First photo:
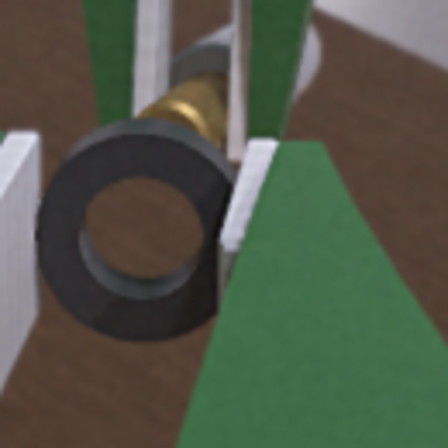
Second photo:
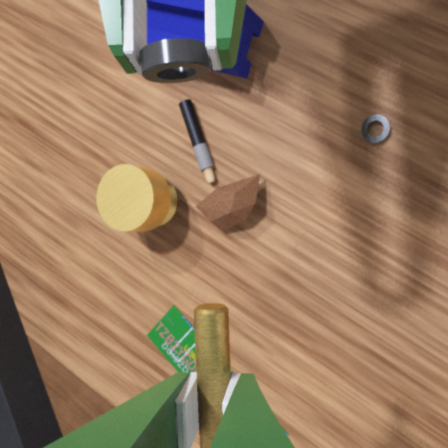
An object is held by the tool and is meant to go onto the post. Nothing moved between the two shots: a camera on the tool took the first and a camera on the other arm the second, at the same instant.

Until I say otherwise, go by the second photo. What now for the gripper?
Tilt the object's back end 3° to the right and 8° nearer to the camera, pivoting on its leading end. Move the object 5.5 mm to the right. Then slide it straight on.
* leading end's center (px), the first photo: [146, 218]
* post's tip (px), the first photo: [167, 142]
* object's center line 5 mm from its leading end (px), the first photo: [141, 238]
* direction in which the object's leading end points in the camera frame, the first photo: [0.08, -0.08, 0.99]
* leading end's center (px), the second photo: [176, 73]
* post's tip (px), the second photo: [210, 306]
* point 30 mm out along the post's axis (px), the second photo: [205, 178]
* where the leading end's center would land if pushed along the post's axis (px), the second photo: [187, 307]
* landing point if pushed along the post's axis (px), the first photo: [222, 139]
